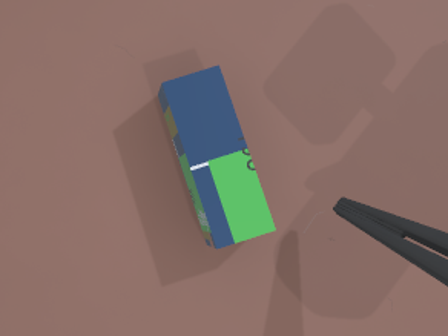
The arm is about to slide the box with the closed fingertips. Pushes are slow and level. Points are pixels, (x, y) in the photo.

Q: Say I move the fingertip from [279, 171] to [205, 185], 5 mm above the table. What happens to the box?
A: It slides, and turns clockwise by about 25° (seen from above).
